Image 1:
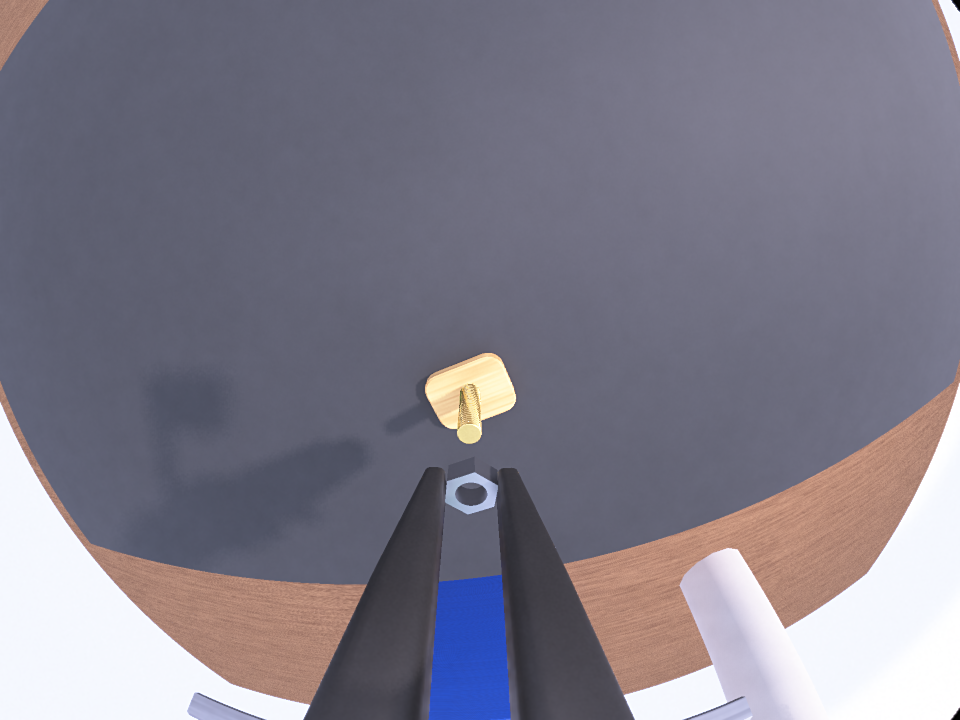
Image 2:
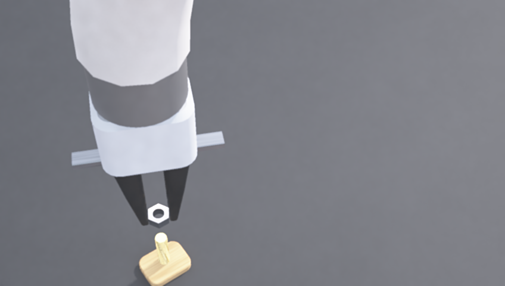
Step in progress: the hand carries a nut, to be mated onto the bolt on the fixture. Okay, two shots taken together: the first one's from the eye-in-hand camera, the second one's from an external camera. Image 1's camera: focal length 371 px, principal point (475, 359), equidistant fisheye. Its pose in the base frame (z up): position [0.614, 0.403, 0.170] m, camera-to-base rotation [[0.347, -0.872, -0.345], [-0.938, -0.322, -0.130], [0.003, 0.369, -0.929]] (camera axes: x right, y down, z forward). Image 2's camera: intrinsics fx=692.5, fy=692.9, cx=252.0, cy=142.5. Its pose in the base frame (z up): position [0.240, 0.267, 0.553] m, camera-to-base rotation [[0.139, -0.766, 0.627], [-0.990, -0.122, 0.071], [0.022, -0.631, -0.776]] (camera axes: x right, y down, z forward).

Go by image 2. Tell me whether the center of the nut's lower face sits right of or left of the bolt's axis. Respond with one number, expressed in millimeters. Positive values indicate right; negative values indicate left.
1.0
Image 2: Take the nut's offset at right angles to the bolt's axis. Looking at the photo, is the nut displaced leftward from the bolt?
No
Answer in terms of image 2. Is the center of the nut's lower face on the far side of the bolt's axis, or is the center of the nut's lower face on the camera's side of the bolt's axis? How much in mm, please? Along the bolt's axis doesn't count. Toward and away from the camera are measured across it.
Far side, 0.5 mm
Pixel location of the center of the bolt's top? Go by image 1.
(469, 434)
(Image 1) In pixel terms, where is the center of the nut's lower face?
(471, 477)
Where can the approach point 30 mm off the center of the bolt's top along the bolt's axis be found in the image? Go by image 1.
(468, 483)
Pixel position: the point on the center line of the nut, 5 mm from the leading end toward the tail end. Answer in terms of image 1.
(471, 487)
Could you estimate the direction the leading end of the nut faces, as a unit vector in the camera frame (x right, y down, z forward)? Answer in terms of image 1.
[0.00, -0.37, 0.93]
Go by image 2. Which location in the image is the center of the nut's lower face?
(159, 219)
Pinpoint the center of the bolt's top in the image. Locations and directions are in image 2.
(160, 237)
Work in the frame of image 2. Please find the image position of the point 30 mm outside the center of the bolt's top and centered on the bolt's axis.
(157, 218)
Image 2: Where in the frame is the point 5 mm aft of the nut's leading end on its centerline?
(158, 215)
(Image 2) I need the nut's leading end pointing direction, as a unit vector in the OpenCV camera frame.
[-0.02, 0.63, 0.78]
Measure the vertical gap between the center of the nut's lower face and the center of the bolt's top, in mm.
27.7 mm
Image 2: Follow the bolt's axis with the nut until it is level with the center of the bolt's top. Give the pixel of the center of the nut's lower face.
(161, 236)
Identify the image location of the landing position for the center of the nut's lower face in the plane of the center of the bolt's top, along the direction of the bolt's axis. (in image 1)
(471, 433)
